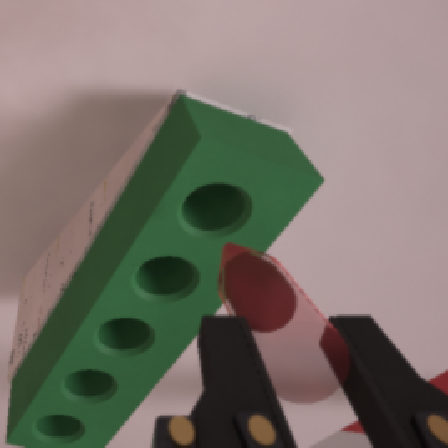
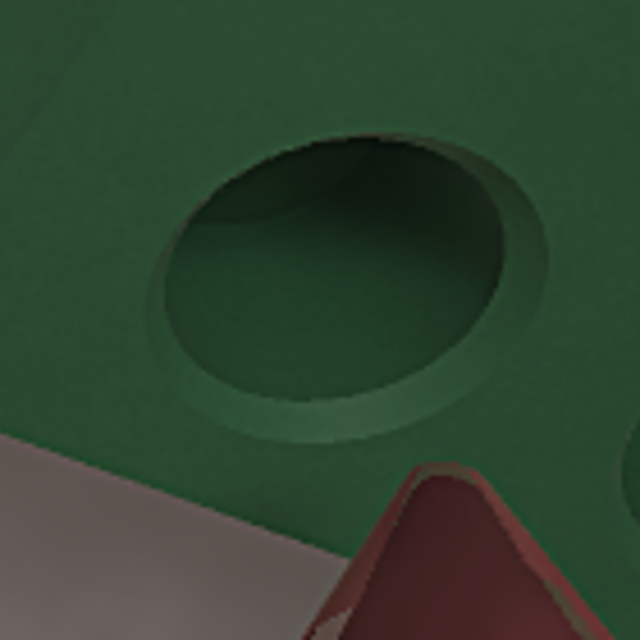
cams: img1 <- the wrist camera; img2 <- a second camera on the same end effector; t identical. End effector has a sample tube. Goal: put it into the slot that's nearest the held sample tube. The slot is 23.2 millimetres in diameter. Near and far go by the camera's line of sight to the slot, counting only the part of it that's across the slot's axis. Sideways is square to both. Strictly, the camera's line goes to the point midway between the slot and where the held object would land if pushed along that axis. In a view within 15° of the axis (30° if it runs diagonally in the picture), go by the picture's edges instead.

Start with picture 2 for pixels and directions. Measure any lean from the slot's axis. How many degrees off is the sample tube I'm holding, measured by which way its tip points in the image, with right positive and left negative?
16°
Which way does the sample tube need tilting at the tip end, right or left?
Left
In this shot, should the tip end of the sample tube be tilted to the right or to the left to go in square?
It should be tilted to the left.
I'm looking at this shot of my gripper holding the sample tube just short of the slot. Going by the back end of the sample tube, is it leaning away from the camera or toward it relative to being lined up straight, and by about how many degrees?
Toward the camera, 11°
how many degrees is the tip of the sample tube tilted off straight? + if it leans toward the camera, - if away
-11°
